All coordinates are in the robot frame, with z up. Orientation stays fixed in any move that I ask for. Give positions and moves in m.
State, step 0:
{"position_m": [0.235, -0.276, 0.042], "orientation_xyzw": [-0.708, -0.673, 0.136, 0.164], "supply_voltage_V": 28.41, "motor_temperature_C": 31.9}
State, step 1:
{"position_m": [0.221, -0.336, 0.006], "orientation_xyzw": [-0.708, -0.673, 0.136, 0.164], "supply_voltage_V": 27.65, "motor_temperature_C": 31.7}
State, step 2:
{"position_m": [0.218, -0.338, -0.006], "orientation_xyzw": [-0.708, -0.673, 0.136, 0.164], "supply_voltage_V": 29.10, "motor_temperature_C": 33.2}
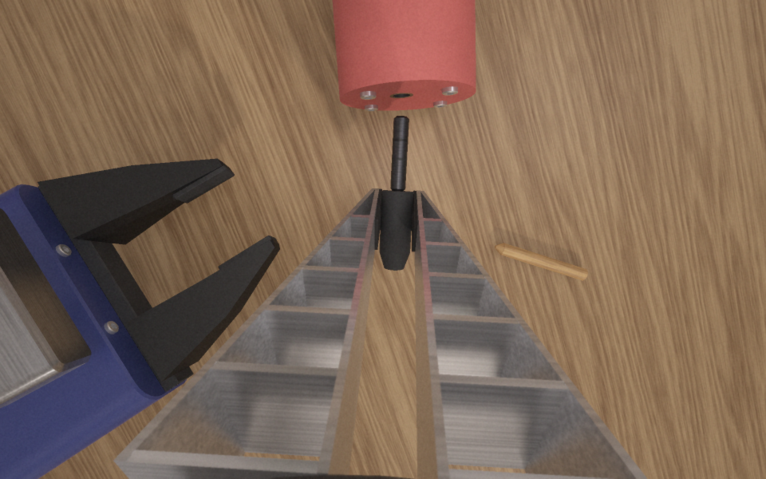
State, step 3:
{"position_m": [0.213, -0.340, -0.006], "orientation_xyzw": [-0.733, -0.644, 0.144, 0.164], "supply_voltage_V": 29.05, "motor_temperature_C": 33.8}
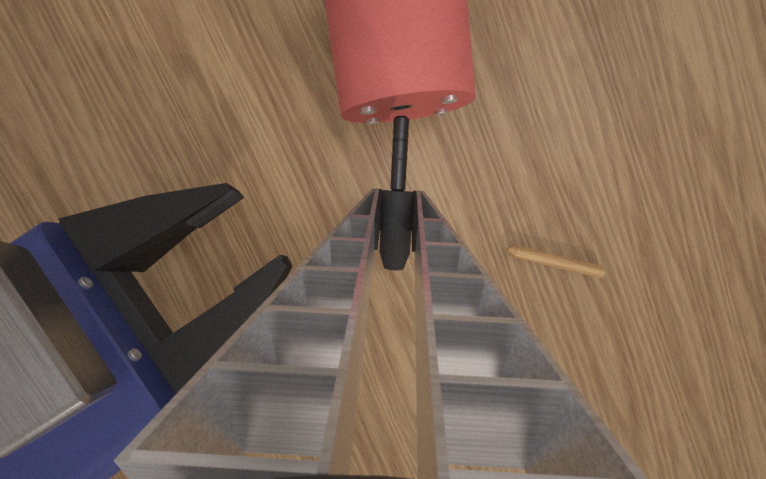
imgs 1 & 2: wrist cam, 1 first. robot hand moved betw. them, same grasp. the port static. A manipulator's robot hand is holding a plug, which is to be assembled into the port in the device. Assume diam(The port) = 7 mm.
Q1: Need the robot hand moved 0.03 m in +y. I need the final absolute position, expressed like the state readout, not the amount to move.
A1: [0.213, -0.310, -0.006]
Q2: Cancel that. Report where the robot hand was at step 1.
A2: [0.221, -0.336, 0.006]
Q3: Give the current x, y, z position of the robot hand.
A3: [0.213, -0.340, -0.006]
